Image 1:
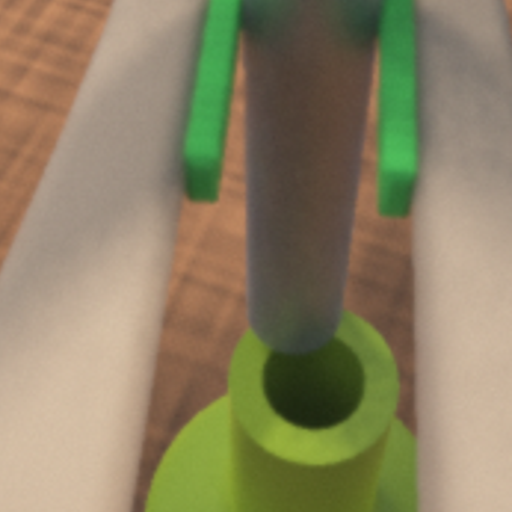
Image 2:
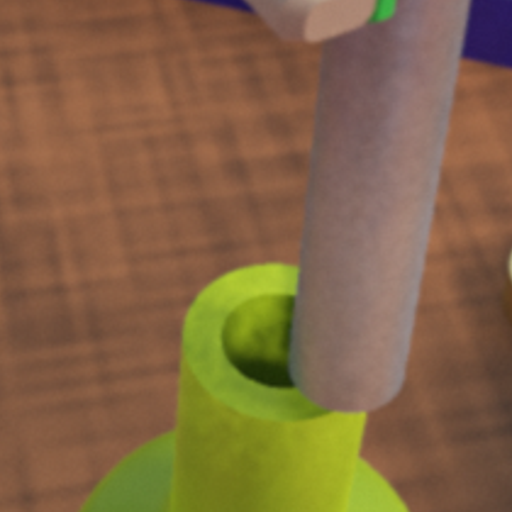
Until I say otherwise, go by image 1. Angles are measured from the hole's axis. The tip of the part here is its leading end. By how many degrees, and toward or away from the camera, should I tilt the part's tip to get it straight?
3 degrees, toward the camera.
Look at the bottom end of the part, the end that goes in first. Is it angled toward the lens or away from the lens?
away
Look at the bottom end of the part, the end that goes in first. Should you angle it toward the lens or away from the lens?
toward
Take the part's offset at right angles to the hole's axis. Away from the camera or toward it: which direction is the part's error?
Away from the camera.
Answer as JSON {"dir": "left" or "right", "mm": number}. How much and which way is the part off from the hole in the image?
{"dir": "left", "mm": 2.7}
